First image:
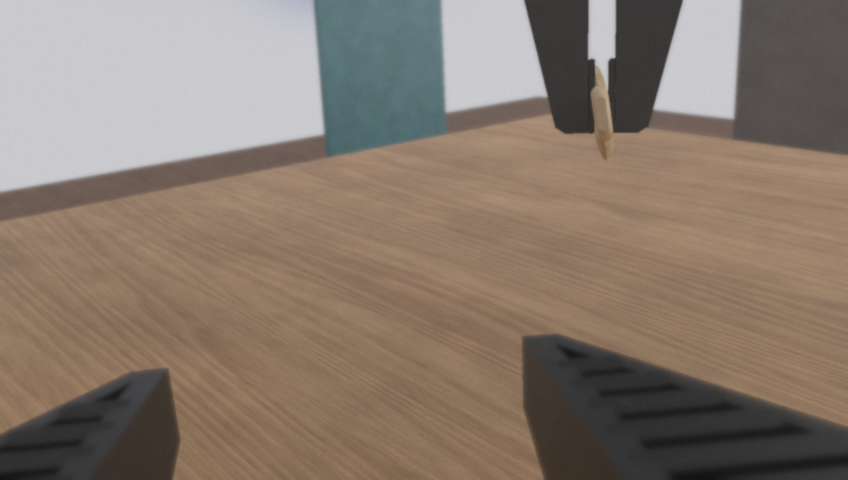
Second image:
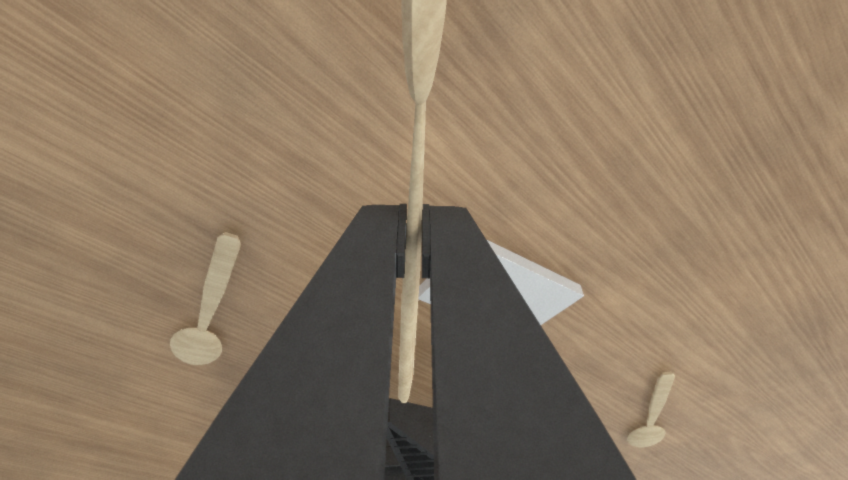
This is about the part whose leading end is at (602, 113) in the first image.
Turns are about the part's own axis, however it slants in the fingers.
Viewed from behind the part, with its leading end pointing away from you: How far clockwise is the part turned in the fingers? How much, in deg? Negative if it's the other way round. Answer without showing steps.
+8
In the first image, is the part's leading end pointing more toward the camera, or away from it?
Toward
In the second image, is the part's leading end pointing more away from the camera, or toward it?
Away
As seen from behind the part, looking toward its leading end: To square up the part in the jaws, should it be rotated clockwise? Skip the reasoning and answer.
No
